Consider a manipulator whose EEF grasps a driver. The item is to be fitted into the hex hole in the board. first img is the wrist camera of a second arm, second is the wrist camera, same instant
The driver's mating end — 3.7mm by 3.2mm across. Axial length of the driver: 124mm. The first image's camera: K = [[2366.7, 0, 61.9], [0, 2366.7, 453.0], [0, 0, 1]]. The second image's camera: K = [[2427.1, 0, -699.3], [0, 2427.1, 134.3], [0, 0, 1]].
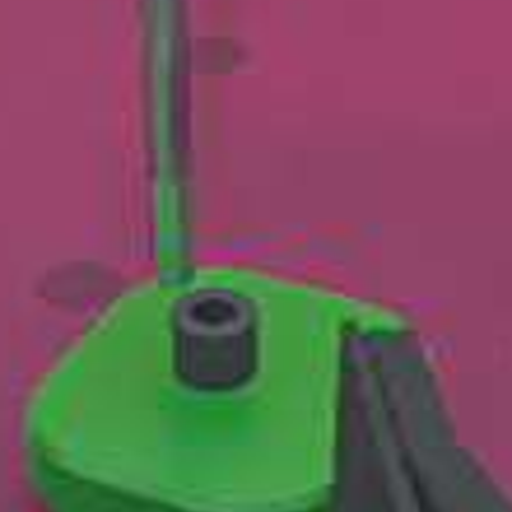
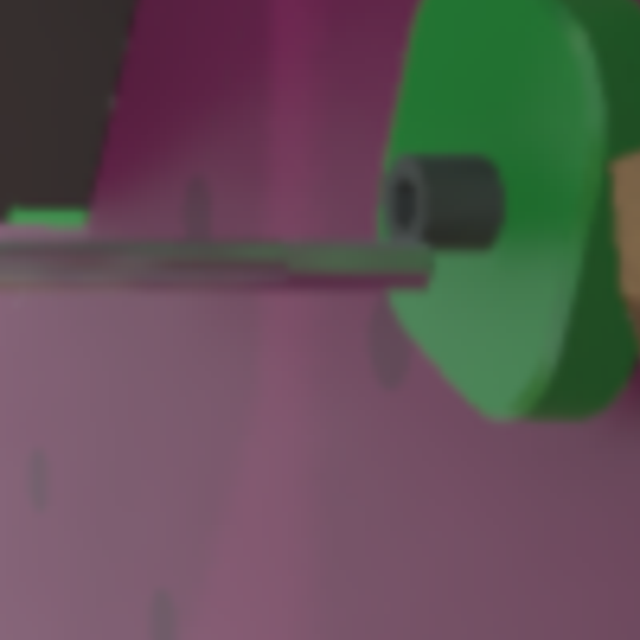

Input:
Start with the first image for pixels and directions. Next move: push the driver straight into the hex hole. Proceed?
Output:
Not yet. Roll the driver 16° clockwise, as seen from its tail end. Move the driver 3 mm to the right and 4 mm nearer to the camera. Then slide it straight in.
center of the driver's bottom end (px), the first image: (173, 279)
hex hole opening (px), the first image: (213, 311)
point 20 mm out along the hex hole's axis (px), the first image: (209, 85)
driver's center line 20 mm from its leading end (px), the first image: (165, 55)
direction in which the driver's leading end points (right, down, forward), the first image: [0.06, 0.79, 0.61]
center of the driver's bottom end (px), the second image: (424, 265)
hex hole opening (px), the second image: (403, 203)
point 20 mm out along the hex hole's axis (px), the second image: (116, 201)
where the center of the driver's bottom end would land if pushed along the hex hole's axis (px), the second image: (426, 265)
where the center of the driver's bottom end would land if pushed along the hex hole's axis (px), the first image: (173, 281)

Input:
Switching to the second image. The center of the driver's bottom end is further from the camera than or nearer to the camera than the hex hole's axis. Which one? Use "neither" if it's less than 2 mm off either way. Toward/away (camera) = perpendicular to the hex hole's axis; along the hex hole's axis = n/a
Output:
nearer

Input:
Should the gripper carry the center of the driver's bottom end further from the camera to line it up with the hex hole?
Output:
yes
